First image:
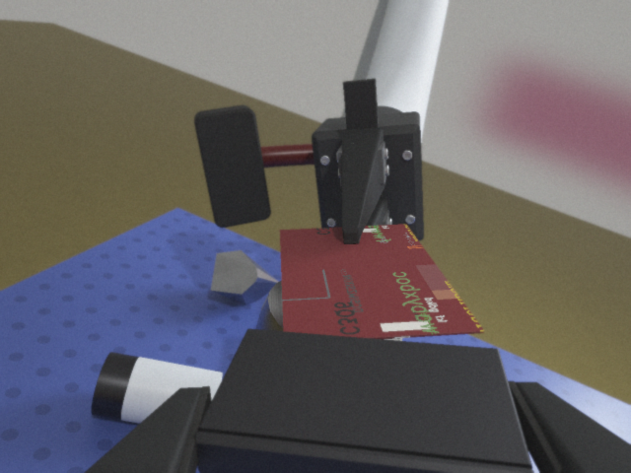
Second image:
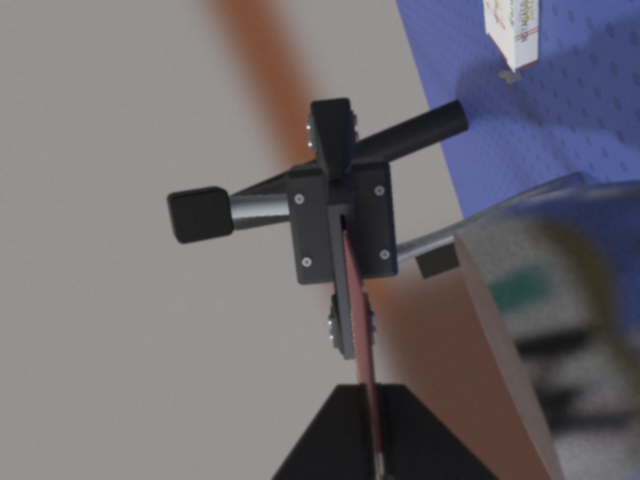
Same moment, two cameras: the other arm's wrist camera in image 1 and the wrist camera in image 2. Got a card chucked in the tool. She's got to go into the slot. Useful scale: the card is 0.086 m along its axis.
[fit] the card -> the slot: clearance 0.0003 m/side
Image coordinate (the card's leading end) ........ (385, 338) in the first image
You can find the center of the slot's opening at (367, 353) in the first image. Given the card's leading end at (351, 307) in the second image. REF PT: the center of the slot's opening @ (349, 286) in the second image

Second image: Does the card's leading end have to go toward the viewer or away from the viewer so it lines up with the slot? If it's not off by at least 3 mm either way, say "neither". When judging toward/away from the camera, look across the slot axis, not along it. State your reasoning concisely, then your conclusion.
The second image: tip at (351, 307), slot at (349, 286)
The first image: tip at (385, 338), slot at (367, 353)
Let g be the gap along the axis, d the offset away from the second image's camera, and s the offset to the right in the second image
s ≈ 0.0 mm
In the second image it looks 7.1 mm out along the axis: 0.47 g + 0.88 d = 7.1
In the first image it looks 4.5 mm out along the axis: 0.59 g + 0.06 d - 0.81 s = 4.5
Solving: g = 7.2 mm, d = 4.2 mm
=> Toward
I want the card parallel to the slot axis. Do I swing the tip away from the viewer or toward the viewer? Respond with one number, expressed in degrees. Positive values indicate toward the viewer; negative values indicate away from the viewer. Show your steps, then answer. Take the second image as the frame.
Tip at (351, 307)
50 mm back along its center line: (362, 363)
If it were straight, that would be at (359, 404)
The difference has a component of 37.6 px toward the viewer
At about 3.22 px/mm, that's 37.6 / 3.22 = 11.7 mm
Its rear end leans asin(11.7 / 50) = 14° that way, so its tip points away from the viewer
=> 14
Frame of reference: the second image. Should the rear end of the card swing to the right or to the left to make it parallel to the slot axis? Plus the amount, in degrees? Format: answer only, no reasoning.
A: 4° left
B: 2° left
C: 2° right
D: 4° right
B
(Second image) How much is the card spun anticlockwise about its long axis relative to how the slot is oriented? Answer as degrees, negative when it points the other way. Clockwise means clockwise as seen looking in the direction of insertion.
-1
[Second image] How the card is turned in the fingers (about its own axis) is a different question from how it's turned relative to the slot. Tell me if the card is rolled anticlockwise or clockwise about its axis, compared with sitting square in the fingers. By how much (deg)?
Anticlockwise, 5°
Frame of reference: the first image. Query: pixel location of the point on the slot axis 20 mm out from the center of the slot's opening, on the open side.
(372, 312)
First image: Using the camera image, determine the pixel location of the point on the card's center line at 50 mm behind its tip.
(356, 262)
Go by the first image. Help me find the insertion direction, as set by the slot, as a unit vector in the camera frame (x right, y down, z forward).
[-0.16, 0.39, -0.91]
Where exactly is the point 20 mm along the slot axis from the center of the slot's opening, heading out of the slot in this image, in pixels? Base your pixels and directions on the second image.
(352, 315)
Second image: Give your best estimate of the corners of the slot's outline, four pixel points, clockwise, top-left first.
(340, 217), (344, 217), (357, 348), (354, 348)
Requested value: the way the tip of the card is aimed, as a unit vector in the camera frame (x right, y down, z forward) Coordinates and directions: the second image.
[0.00, -0.15, 0.99]
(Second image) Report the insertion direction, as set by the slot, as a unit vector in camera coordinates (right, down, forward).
[0.01, -0.38, 0.92]
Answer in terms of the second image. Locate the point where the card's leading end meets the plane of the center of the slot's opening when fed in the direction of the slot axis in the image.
(350, 296)
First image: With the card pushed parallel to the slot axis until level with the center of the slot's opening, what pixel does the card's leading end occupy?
(384, 354)
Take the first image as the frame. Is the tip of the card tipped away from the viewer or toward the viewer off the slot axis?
Toward
